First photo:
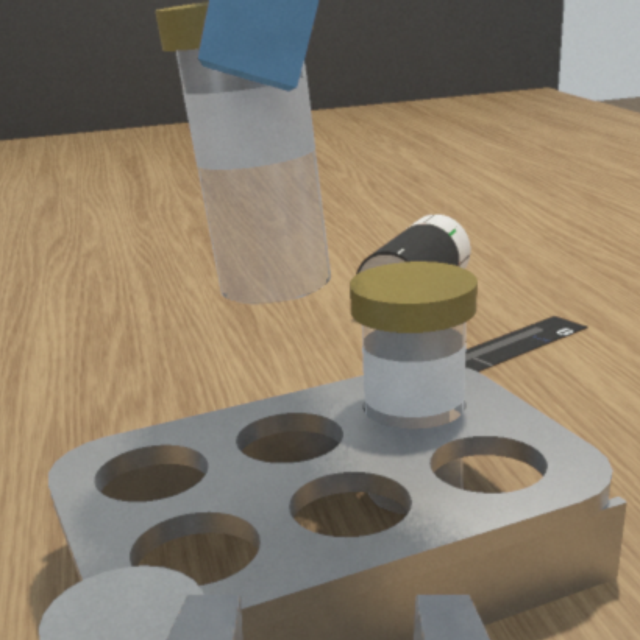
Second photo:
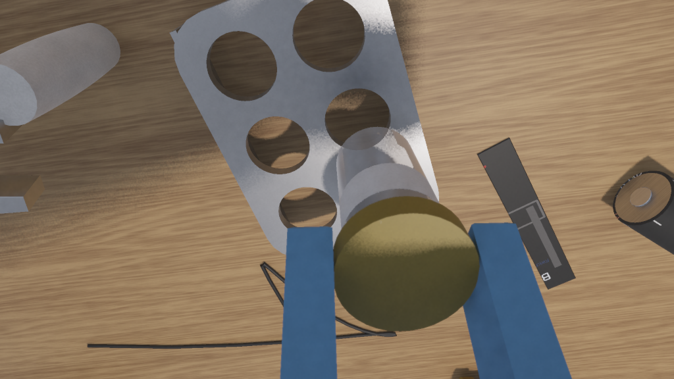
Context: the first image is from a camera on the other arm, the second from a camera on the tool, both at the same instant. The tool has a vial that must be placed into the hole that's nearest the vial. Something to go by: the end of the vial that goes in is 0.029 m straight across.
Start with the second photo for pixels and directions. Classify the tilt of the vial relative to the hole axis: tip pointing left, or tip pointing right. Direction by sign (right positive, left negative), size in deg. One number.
-2

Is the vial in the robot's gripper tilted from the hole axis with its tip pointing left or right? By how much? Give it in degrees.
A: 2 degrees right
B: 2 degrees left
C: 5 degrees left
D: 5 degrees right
B

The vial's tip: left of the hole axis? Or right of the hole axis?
right

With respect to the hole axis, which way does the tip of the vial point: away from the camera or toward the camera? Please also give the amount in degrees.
away, 4 degrees
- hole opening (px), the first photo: [289, 436]
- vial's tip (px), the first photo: [276, 286]
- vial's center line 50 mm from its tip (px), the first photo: [244, 81]
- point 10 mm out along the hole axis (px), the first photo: [286, 404]
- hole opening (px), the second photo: [357, 120]
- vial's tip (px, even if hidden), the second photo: [374, 162]
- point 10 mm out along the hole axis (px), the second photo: [358, 129]
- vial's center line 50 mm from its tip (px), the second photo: [395, 236]
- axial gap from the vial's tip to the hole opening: 42 mm
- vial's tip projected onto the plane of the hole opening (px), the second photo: [367, 120]
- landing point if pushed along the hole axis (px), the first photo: [288, 429]
